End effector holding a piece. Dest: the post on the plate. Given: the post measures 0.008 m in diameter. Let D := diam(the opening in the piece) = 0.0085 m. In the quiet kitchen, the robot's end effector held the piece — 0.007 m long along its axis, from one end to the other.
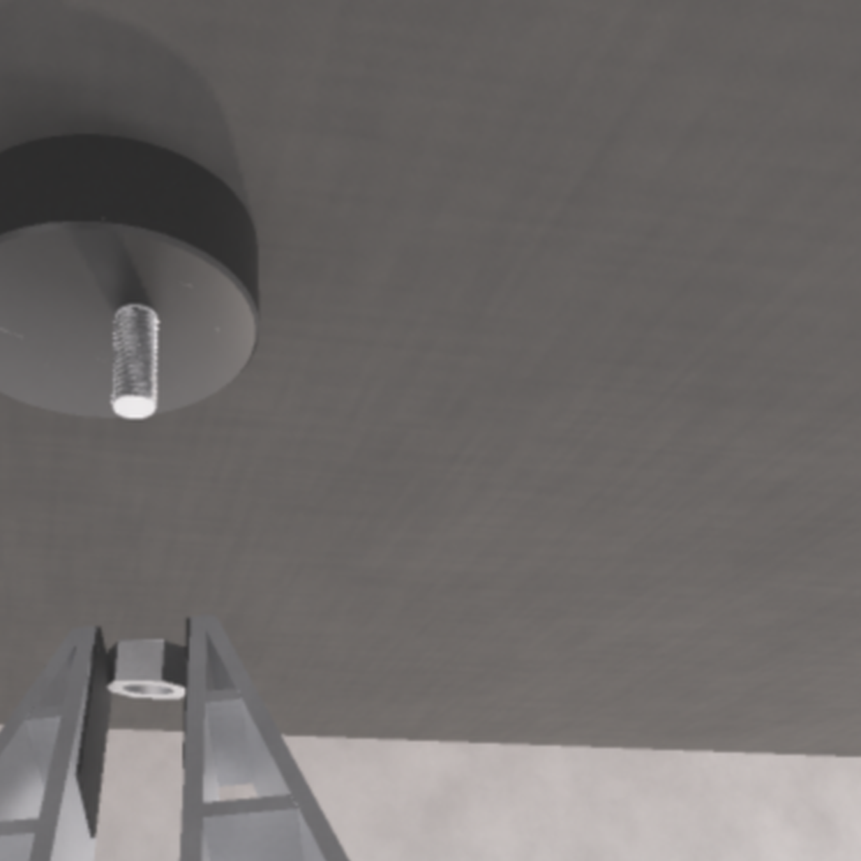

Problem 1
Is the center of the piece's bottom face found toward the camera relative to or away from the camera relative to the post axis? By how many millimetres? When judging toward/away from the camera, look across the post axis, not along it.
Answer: Toward, 0.7 mm
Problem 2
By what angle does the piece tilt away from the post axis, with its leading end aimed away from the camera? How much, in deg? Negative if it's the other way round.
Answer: -6.1
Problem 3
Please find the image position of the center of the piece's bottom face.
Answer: (151, 649)
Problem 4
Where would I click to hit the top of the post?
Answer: (134, 407)
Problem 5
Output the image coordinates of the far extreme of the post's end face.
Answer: (133, 418)
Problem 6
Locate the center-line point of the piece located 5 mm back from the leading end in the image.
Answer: (148, 678)
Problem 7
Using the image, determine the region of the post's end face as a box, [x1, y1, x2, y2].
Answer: [112, 395, 155, 418]
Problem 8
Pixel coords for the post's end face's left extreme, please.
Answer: (112, 406)
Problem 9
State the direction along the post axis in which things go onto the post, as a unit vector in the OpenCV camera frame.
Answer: [-0.01, -0.93, 0.37]
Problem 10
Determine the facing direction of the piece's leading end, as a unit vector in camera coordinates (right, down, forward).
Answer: [0.05, -0.96, 0.27]
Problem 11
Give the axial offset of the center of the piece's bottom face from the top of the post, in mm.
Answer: 46.1 mm
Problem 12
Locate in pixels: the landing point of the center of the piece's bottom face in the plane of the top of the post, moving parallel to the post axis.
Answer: (155, 406)
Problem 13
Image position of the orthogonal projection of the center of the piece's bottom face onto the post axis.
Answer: (127, 649)
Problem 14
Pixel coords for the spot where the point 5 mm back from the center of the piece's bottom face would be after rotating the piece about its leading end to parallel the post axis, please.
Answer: (150, 678)
